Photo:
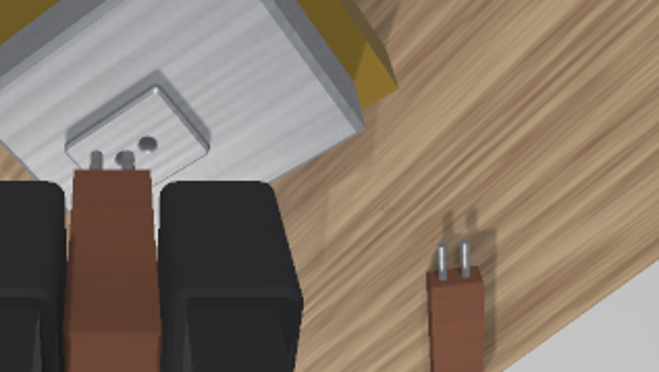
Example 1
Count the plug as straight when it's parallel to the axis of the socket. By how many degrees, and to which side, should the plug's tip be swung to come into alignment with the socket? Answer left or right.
4 degrees, right
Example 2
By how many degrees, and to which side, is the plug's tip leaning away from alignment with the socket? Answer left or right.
4 degrees, left
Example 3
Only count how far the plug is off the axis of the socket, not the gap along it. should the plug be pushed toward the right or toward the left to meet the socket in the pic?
toward the right
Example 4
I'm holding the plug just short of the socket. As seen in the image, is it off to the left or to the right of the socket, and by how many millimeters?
To the left, 3 mm
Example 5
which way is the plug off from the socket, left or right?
left
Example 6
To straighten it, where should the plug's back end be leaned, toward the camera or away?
It should be leaned away from the camera.
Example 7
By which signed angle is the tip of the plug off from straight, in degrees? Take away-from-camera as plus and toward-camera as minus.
+4°
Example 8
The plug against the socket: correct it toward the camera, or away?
away
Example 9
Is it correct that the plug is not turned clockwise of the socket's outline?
No
